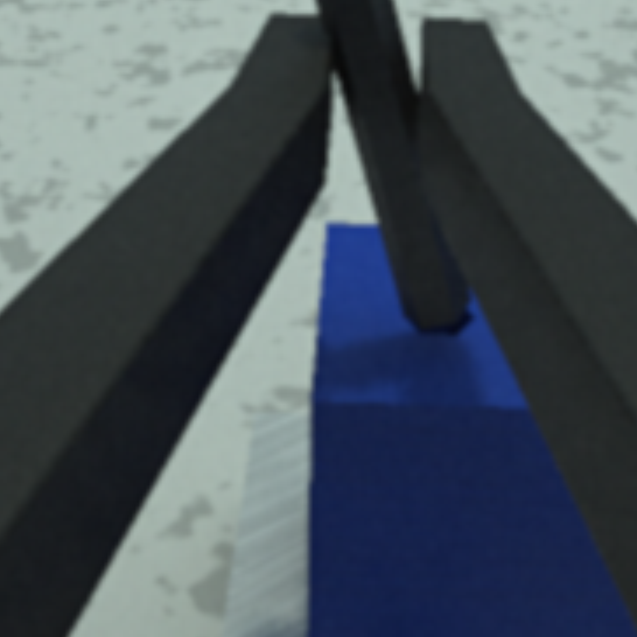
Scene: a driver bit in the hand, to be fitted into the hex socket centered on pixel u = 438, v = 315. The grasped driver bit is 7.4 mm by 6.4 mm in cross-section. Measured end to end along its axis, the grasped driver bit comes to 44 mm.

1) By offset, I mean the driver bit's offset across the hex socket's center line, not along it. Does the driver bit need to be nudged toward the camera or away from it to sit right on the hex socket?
Away from it

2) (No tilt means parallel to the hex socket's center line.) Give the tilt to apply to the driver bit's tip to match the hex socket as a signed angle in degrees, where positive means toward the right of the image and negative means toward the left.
-15°

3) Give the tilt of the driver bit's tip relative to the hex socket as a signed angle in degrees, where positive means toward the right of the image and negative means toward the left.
+15°
